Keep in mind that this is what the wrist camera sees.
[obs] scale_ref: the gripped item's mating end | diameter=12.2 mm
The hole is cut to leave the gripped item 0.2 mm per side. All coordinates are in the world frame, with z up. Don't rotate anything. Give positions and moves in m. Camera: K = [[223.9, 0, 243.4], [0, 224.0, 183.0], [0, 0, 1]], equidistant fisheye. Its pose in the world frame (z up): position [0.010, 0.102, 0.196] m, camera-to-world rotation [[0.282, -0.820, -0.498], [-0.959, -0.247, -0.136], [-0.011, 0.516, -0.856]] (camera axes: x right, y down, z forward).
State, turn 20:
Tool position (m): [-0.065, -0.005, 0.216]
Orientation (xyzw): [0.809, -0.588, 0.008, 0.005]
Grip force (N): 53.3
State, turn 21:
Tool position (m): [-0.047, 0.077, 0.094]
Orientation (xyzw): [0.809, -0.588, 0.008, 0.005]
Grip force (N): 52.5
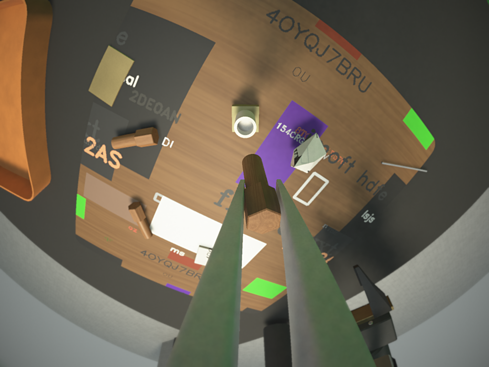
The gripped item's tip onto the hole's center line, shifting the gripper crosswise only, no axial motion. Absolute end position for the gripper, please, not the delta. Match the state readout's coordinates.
[-0.039, 0.084, 0.094]
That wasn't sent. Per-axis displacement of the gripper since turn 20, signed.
[0.018, 0.082, -0.122]
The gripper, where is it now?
[-0.047, 0.077, 0.094]
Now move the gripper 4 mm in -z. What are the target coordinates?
[-0.047, 0.077, 0.090]
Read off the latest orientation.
[0.809, -0.588, 0.008, 0.005]
